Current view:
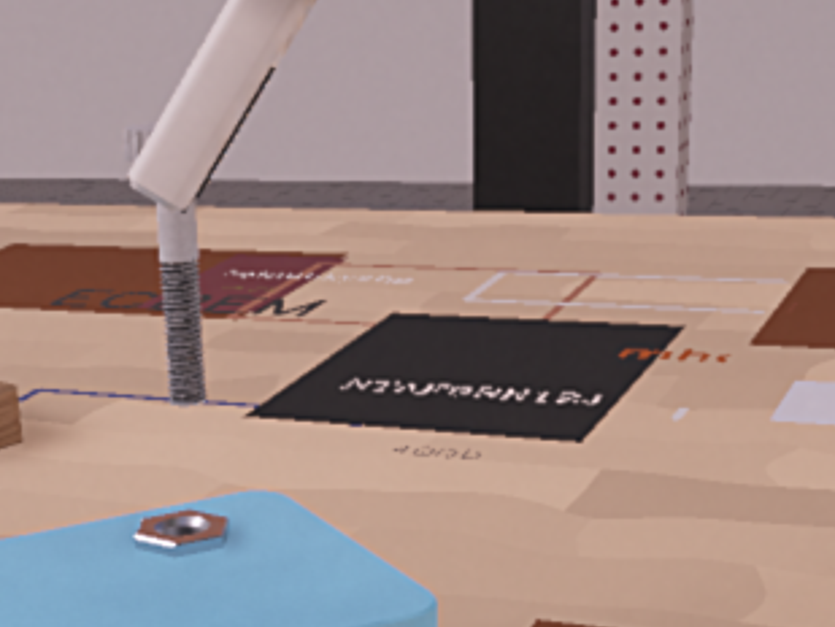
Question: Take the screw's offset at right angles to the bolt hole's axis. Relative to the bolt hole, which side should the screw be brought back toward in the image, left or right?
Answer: Left
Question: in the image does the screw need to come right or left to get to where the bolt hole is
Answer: left
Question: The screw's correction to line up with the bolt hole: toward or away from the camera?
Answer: Toward
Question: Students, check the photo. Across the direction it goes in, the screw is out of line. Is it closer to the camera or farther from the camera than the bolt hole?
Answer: Farther
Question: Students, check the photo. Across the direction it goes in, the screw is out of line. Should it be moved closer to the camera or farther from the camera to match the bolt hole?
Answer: Closer
